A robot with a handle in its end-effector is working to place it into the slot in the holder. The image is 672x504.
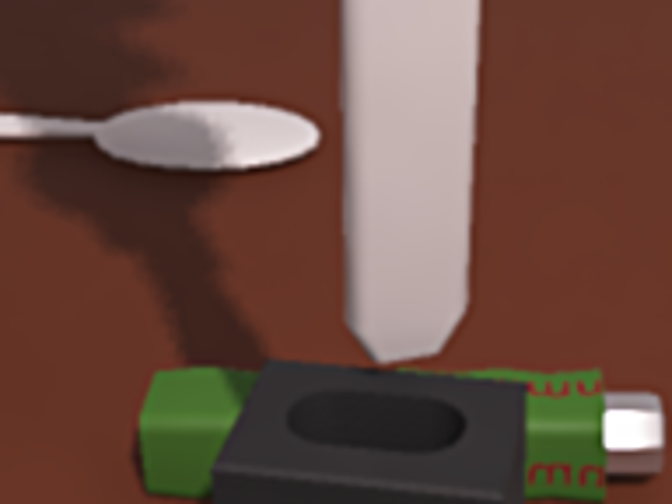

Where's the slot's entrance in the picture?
[375, 420]
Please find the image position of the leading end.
[405, 351]
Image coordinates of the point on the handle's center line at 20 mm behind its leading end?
[408, 145]
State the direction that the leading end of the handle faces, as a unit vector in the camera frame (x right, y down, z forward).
[-0.01, 0.84, 0.54]
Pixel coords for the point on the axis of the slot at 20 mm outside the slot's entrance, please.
[368, 199]
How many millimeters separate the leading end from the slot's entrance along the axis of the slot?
2 mm
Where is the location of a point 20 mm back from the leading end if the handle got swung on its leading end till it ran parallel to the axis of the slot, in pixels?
[401, 133]
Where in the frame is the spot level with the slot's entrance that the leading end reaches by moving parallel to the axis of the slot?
[406, 375]
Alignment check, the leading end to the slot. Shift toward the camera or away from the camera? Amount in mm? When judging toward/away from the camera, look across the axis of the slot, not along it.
6 mm toward
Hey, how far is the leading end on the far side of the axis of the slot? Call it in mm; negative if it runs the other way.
6
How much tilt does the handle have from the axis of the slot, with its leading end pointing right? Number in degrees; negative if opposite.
-2
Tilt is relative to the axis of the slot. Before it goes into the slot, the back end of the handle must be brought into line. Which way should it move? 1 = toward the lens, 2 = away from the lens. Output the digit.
2
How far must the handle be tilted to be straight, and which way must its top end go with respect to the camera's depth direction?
6 degrees, top end away from the camera
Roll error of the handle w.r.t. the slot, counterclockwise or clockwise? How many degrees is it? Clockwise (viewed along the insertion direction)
28 degrees counterclockwise
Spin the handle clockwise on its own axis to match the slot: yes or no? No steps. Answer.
yes
